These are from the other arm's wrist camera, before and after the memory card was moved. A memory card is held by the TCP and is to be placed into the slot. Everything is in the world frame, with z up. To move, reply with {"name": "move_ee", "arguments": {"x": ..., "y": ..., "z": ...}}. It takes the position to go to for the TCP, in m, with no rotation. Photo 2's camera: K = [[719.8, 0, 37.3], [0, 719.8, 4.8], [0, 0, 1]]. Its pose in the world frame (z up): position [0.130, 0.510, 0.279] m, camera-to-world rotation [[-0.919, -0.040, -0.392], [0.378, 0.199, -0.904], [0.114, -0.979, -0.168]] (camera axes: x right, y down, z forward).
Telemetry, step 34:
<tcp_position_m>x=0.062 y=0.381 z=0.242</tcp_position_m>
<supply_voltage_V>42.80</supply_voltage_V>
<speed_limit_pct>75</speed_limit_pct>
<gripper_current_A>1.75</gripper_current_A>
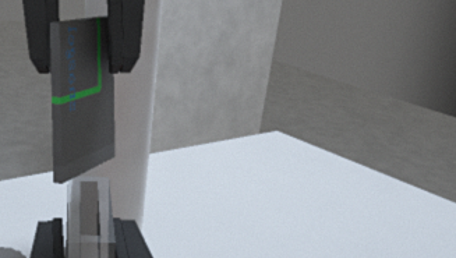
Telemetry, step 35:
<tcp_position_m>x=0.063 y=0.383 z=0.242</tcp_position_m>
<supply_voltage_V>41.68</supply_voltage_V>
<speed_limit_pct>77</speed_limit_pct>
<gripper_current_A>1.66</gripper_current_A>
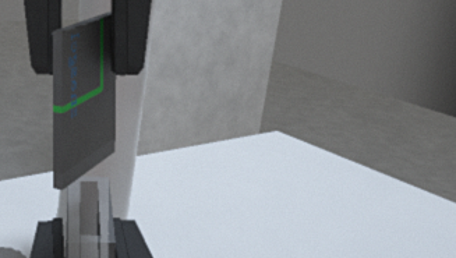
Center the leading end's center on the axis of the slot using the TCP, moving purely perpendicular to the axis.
{"name": "move_ee", "arguments": {"x": 0.062, "y": 0.383, "z": 0.242}}

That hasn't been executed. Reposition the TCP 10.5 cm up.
{"name": "move_ee", "arguments": {"x": 0.063, "y": 0.383, "z": 0.347}}

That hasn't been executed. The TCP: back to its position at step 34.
{"name": "move_ee", "arguments": {"x": 0.062, "y": 0.381, "z": 0.242}}
